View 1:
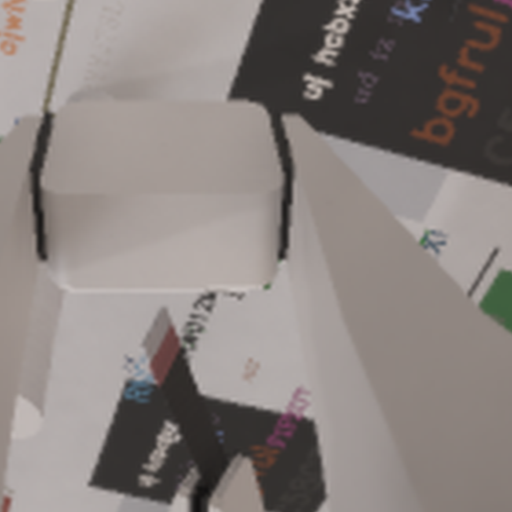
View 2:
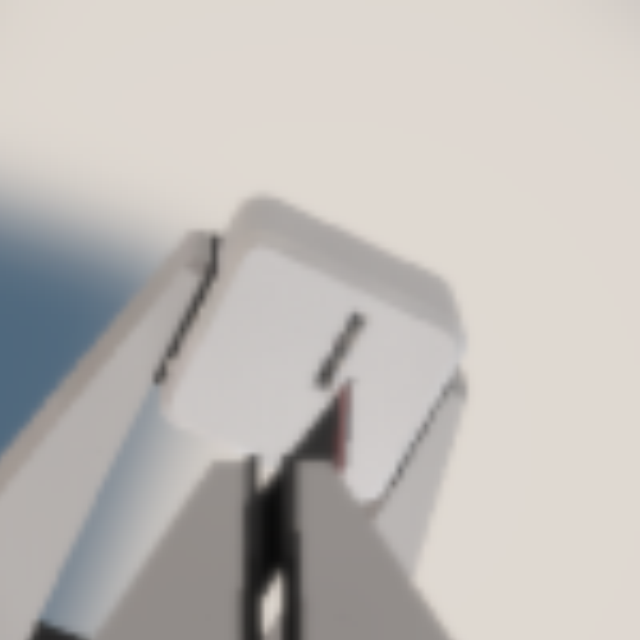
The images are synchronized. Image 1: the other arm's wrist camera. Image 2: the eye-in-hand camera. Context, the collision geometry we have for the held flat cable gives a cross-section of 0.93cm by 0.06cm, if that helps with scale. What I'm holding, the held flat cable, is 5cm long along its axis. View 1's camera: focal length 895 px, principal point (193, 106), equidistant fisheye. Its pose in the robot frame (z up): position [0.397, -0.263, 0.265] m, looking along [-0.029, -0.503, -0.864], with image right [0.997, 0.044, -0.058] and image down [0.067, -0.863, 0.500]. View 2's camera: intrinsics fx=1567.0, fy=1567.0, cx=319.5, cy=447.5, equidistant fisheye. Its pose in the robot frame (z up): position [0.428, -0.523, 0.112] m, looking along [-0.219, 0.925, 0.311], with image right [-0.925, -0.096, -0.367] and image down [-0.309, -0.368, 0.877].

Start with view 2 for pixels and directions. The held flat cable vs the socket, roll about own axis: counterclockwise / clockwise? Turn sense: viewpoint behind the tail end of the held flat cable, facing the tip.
Counterclockwise
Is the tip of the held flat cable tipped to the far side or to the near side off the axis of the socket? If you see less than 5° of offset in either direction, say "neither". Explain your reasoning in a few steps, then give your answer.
Tip at (348, 420)
30 mm back along its center line: (303, 486)
If it were straight, that would be at (363, 558)
The difference has a component of 71.0 px to the near side
At about 9.71 px/mm, that's 71.0 / 9.71 = 7.3 mm
Its tail end leans asin(7.3 / 30) = 14° that way, so its tip points to the far side
So: Far side
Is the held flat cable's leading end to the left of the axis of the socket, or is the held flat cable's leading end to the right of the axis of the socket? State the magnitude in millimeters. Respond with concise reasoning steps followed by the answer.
Tip at (348, 420), socket at (339, 352)
Gap along the axis ≈ 19.5 mm
Pushed straight in, it lands at (341, 352)
Its miss has a component of 1.4 px right
Scale that way ≈ 8.36 px/mm
Offset = 1.4 / 8.36 = 0.2 mm
So: 0.2 mm right
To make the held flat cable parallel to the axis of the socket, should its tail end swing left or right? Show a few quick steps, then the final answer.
Tip at (348, 420)
30 mm back along its center line: (303, 486)
If it were straight, that would be at (363, 558)
The difference has a component of 52.1 px left
At about 11.06 px/mm, that's 52.1 / 11.06 = 4.7 mm
Its tail end leans asin(4.7 / 30) = 9° that way, so its tip points right
So: Right
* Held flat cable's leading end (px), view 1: (153, 326)
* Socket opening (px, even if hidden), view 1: (152, 224)
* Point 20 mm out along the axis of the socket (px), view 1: (153, 328)
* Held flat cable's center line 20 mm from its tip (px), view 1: (184, 400)
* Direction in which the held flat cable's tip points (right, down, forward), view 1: [-0.25, -0.82, -0.52]
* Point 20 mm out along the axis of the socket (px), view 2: (347, 422)
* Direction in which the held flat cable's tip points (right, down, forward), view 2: [0.15, -0.21, 0.96]
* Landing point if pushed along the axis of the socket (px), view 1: (151, 224)
